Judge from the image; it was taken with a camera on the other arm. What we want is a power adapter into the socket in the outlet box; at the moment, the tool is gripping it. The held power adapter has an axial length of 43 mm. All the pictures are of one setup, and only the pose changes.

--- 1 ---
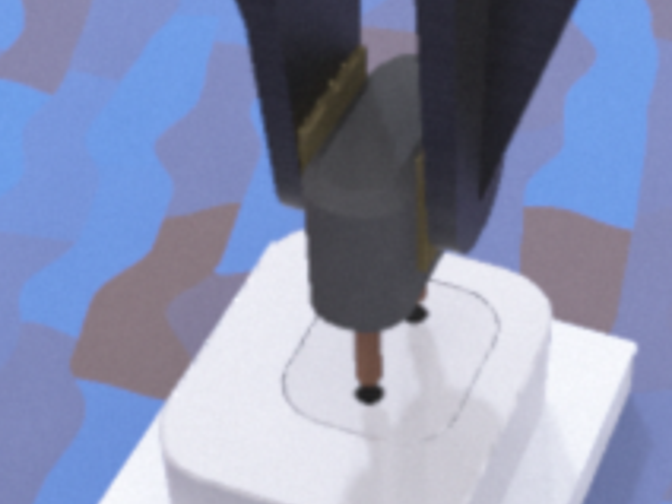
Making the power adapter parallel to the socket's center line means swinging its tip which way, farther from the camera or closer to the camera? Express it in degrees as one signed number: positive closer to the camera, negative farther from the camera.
0

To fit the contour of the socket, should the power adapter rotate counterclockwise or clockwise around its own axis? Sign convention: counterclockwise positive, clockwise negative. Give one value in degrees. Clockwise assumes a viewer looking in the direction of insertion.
0

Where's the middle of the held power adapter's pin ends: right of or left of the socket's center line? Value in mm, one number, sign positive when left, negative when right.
0.0

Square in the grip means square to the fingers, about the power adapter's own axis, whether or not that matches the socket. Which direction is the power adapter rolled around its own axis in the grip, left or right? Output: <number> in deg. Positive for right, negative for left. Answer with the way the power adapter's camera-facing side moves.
0

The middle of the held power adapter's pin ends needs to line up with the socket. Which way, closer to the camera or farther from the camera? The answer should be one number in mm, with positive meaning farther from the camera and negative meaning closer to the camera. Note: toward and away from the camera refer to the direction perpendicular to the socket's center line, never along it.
0.0
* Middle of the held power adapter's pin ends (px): (391,336)

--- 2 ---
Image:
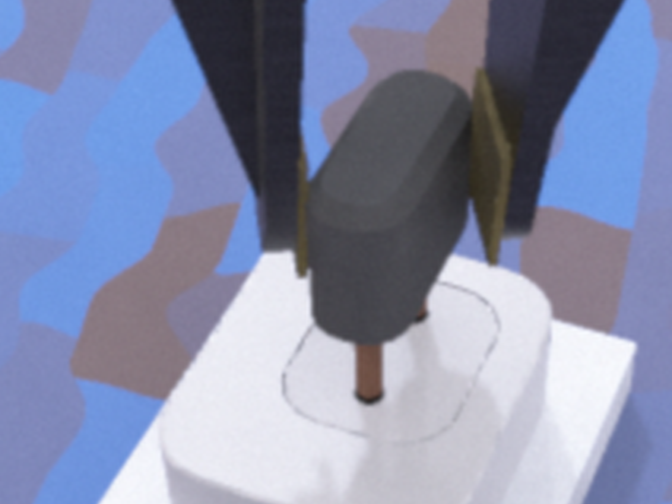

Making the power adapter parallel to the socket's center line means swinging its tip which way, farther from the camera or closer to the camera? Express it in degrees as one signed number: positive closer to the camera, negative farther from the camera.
0

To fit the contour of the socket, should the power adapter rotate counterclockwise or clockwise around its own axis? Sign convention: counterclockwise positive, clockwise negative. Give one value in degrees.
0

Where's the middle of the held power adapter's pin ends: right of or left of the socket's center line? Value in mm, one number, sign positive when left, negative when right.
0.0

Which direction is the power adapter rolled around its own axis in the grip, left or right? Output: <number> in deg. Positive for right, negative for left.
-31

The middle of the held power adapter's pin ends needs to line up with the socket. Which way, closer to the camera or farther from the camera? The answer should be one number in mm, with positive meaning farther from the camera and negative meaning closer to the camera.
-0.3
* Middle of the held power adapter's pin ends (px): (392,348)

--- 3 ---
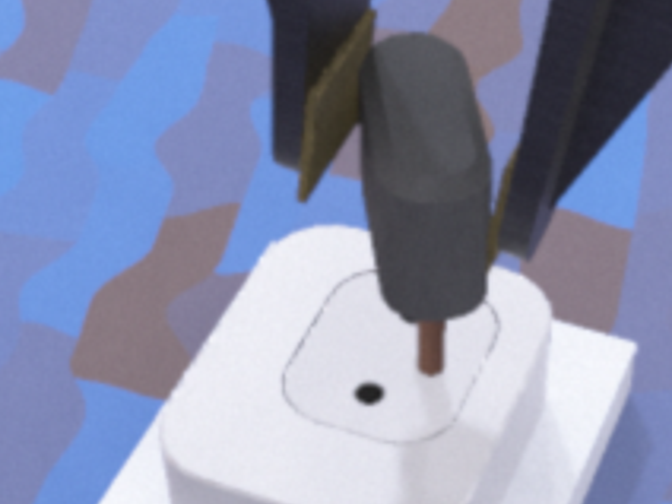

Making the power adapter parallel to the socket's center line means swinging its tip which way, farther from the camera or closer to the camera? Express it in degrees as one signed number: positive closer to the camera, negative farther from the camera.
0

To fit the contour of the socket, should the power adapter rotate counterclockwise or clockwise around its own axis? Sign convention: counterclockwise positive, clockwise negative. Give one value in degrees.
-29

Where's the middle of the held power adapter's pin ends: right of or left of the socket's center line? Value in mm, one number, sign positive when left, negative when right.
-4.8

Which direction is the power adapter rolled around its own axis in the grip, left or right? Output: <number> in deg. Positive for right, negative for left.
29

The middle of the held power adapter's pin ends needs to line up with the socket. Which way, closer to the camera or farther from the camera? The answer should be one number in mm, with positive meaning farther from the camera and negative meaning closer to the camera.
2.0
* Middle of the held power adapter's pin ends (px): (422,324)

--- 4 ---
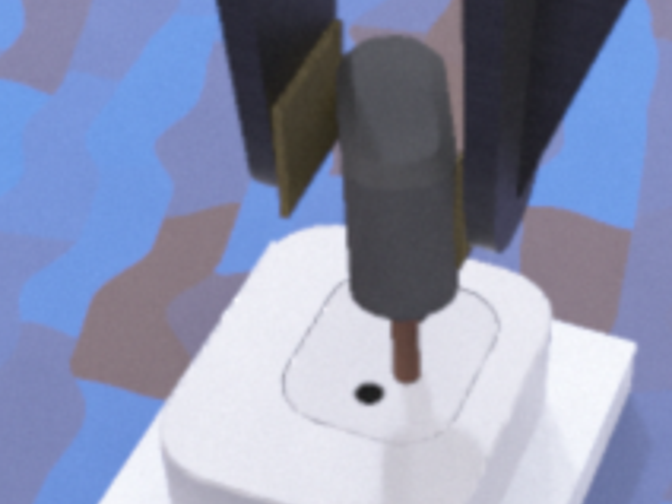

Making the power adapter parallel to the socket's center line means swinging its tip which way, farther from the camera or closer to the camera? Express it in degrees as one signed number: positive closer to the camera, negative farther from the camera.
-5

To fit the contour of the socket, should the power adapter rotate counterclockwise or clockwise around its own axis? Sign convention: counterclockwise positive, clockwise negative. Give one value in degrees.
-25

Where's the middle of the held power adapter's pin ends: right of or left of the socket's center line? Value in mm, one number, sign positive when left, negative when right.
-1.8

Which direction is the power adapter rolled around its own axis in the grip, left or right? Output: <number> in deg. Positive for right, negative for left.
25

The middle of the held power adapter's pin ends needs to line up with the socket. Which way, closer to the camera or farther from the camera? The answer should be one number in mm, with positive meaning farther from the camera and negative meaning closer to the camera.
4.9
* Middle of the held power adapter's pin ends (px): (403,336)

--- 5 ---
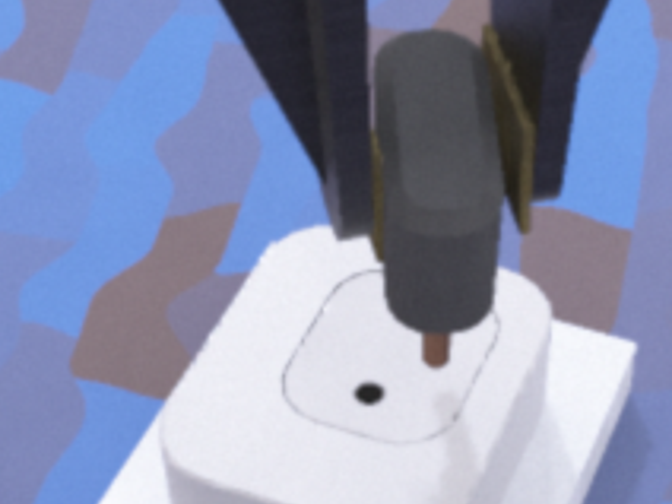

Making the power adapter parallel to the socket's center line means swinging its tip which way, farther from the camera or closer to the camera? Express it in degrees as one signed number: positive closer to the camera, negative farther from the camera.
9

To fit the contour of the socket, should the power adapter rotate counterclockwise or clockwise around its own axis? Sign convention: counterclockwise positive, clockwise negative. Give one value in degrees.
-26

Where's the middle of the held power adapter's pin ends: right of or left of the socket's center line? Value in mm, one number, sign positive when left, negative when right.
-6.1

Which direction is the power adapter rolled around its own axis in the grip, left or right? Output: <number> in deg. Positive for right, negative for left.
-10

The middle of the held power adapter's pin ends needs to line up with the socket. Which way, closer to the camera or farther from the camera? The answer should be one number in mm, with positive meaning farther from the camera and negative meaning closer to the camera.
2.7
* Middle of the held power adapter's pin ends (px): (430,307)

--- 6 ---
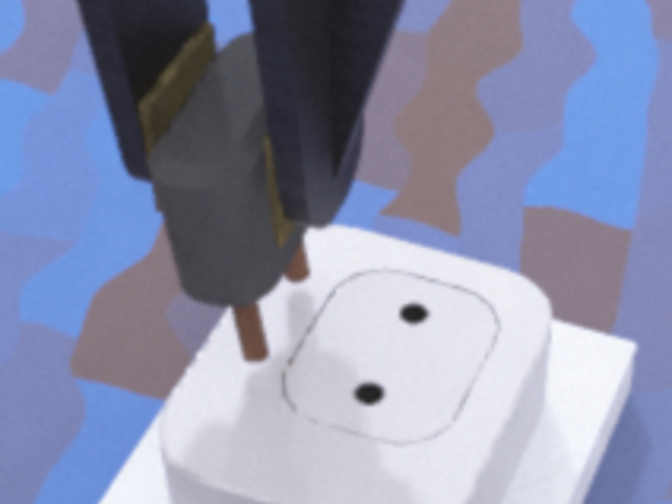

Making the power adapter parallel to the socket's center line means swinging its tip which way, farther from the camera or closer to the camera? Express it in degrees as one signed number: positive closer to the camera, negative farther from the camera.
-2

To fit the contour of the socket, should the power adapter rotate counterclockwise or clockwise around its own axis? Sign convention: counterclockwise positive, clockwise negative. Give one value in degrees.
-4

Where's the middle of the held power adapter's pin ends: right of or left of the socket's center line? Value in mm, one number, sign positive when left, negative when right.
18.1

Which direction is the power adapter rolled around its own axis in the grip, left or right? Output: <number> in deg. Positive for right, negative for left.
4

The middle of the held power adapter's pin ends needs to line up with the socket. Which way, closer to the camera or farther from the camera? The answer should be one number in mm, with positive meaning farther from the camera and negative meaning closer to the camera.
-7.2
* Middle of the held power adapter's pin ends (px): (277,315)

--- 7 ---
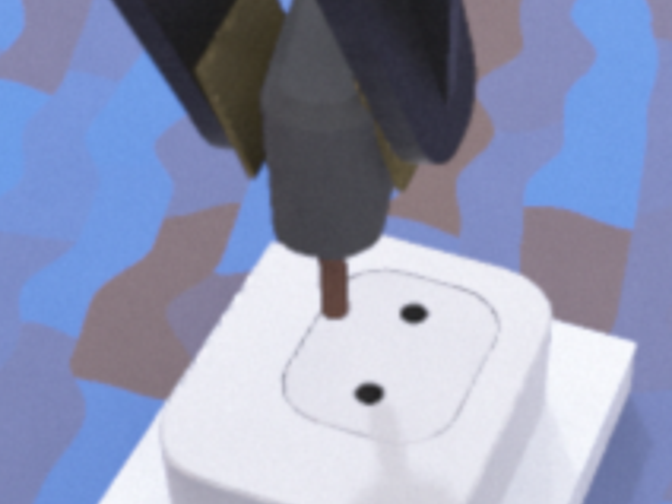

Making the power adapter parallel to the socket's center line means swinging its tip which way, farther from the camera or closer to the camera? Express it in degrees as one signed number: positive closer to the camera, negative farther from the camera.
0

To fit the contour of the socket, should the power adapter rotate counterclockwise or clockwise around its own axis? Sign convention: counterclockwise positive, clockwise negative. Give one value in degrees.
-14

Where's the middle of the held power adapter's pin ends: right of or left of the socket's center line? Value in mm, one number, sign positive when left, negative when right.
6.9

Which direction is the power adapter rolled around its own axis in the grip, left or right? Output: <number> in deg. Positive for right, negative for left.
15

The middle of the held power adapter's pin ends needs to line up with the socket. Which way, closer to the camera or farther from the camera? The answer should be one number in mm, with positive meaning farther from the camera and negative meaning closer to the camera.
0.2
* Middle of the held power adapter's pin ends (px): (345,269)
